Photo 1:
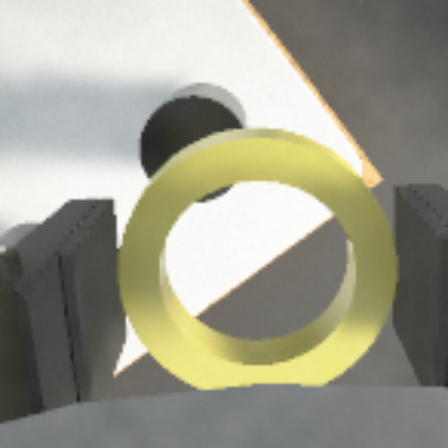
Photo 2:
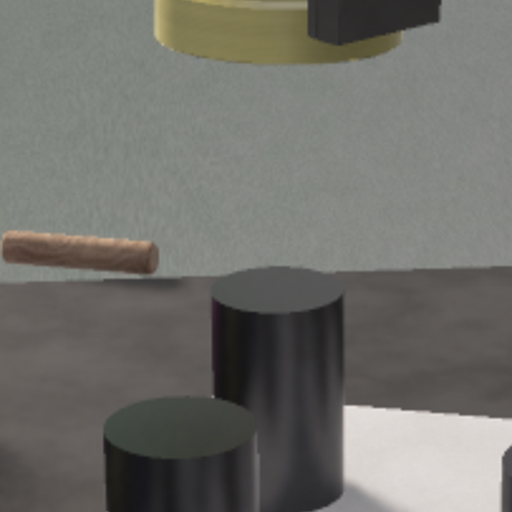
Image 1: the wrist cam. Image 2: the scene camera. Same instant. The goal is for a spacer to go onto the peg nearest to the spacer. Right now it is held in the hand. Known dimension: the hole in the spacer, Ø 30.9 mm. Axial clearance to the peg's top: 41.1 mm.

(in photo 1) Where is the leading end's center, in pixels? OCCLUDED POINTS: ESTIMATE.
(256, 257)
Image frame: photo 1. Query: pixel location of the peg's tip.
(193, 150)
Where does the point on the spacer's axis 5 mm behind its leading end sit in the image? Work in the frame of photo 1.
(257, 267)
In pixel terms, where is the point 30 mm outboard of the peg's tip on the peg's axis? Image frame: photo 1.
(181, 176)
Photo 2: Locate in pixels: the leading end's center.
(278, 37)
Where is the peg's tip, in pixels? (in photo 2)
(277, 289)
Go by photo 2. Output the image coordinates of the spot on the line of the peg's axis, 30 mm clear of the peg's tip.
(274, 125)
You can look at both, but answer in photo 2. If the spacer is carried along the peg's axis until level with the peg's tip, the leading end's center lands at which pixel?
(281, 255)
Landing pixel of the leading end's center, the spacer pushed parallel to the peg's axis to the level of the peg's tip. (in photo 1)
(254, 202)
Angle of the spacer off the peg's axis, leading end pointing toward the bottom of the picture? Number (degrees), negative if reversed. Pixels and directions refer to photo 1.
-2.5
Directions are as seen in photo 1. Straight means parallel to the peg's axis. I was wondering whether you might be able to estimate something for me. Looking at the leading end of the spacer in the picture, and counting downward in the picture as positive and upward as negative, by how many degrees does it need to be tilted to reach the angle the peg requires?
+2.5°
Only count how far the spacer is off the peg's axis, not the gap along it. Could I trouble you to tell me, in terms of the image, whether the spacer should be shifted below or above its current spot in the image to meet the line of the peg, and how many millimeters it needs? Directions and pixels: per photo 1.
Above, 11.6 mm
